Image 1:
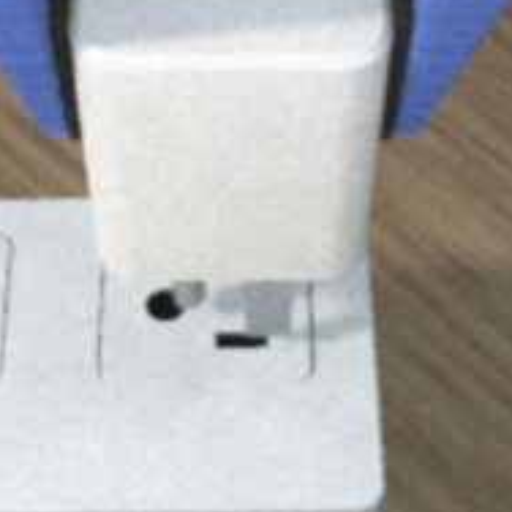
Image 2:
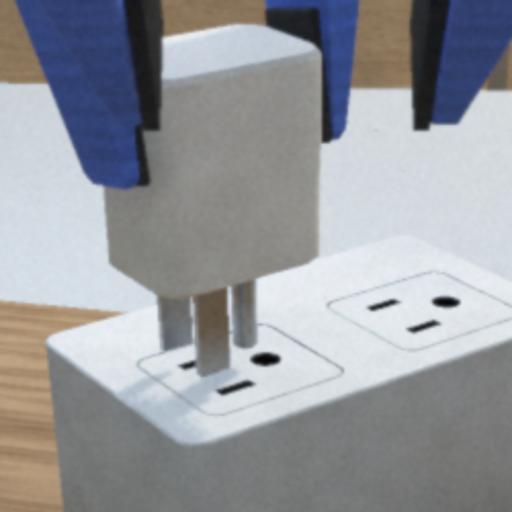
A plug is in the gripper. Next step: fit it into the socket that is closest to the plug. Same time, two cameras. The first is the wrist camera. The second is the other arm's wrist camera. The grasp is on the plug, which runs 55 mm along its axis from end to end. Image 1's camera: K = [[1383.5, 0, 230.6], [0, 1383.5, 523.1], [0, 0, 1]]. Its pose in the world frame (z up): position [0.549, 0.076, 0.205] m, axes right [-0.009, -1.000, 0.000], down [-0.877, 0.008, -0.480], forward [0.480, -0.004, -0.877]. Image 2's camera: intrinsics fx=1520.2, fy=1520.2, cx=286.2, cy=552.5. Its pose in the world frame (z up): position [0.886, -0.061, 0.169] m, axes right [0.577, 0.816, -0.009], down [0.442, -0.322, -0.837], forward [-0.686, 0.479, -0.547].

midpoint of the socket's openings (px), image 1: (206, 304)
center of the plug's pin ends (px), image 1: (231, 297)
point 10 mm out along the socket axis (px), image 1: (204, 260)
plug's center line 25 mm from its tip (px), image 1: (231, 174)
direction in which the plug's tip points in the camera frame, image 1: [0.00, 0.48, 0.88]
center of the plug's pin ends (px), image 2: (218, 352)
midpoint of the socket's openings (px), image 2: (239, 367)
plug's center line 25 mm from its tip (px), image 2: (213, 222)
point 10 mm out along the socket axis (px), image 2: (238, 317)
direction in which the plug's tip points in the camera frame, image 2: [0.01, 0.84, 0.55]
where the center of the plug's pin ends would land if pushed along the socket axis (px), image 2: (219, 369)
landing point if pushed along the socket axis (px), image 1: (231, 312)
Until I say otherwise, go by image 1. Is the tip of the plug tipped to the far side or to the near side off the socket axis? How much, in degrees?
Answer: 0 degrees
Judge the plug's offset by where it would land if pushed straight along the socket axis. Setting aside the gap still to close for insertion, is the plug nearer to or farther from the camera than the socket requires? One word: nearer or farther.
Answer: nearer
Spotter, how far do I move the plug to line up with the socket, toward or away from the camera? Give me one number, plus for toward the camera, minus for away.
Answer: -1.4 mm
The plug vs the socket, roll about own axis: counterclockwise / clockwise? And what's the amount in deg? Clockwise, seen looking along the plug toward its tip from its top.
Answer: 1 degree clockwise
